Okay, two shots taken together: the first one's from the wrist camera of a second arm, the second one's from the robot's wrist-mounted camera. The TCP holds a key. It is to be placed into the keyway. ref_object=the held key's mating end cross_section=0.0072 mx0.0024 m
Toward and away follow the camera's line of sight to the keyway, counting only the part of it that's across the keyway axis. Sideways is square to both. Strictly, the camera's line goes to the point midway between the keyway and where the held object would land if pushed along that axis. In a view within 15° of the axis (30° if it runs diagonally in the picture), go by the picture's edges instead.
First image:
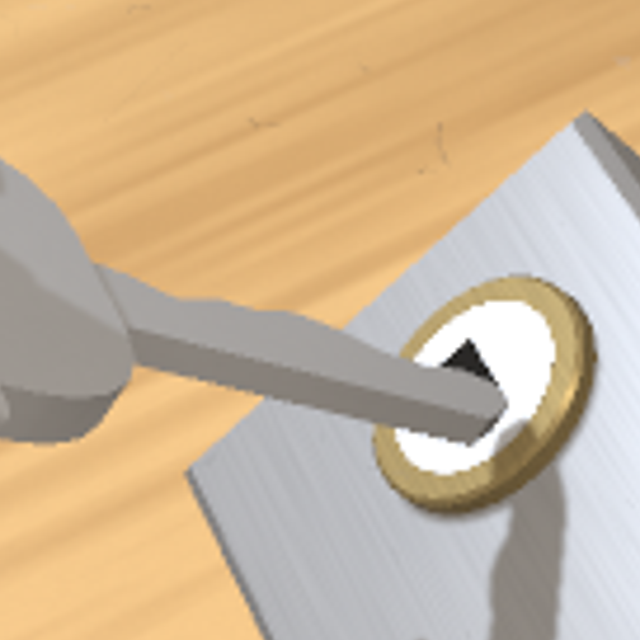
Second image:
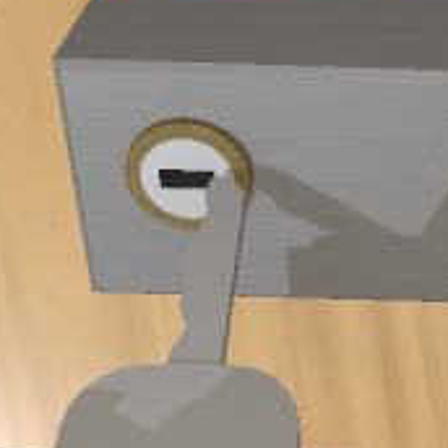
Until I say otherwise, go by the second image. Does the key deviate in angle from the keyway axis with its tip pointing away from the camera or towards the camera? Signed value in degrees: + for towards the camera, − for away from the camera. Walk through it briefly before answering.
Tip at x=222, y=181
30 mm back along its center line: x=193, y=362
If it were straight, that would be at x=176, y=314
The difference has a component of 47.1 px away from the camera
At about 6.32 px/mm, that's 47.1 / 6.32 = 7.5 mm
Its tail end leans asin(7.5 / 30) = 14° that way, so its tip points towards the camera
=> 14
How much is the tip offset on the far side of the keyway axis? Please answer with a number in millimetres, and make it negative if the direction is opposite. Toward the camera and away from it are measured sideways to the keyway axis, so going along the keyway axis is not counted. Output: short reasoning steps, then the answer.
The second image: tip at x=222, y=181, keyway at x=187, y=179
The first image: tip at x=495, y=408, keyway at x=473, y=385
Let g be the gap along the axis, d the offset away from the second image's camera, and s the offset to the right in the second image
s ≈ 4.5 mm
In the second image it looks -1.4 mm out along the axis: 0.57 g + 0.82 d - 0.02 s = -1.4
In the first image it looks 0.4 mm across the axis (down is positive): 0.79 d + 0.61 s = 0.4
Solving: g = 2.0 mm, d = -3.0 mm
=> -3.0
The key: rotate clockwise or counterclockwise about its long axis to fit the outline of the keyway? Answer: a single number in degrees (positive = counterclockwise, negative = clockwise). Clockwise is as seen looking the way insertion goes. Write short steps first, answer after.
Across its tip, its midline runs from x=214, y=181 to x=230, y=181
Matched to the keyway, that would run from x=214, y=181 to x=230, y=181
So it's rolled about 0°
=> 0
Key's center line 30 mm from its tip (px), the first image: x=107, y=308
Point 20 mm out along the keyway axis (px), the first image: x=283, y=251
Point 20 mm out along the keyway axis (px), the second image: x=155, y=262
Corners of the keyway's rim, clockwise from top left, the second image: x=158, y=169, x=215, y=170, x=216, y=189, x=160, y=187
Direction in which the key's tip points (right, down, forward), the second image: [-0.02, -0.76, 0.65]
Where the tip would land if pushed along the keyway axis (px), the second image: x=224, y=174
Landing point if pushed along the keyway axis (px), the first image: x=513, y=421
